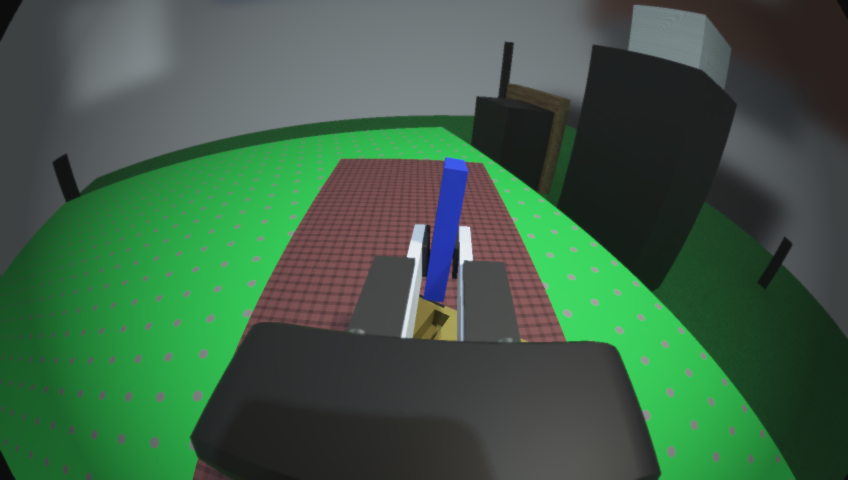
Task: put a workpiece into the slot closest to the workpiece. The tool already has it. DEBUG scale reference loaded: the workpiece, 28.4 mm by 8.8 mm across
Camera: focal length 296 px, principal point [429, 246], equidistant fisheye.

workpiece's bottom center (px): [434, 284]
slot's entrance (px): [429, 329]
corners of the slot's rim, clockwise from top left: [434, 309], [450, 316], [424, 351], [407, 342]
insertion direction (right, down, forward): [-0.06, 0.80, 0.59]
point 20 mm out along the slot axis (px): [431, 306]
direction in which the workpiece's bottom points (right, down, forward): [-0.14, 0.90, 0.42]
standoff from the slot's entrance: 41.3 mm
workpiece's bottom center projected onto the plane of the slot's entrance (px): [429, 336]
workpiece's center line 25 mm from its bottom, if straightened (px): [438, 240]

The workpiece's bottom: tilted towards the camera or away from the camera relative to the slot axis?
towards

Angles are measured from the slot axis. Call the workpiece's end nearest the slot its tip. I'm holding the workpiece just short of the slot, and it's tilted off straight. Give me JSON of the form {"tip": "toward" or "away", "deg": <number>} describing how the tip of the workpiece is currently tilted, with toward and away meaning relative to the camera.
{"tip": "toward", "deg": 12}

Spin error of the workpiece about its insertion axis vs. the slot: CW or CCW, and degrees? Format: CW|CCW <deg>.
CCW 25

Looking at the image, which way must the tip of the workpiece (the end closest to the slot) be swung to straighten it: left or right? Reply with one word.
right

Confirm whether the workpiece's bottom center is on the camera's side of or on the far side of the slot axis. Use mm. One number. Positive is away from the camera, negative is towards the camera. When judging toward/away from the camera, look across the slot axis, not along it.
-5.2

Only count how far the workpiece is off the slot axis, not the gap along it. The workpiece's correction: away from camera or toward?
Away from the camera.
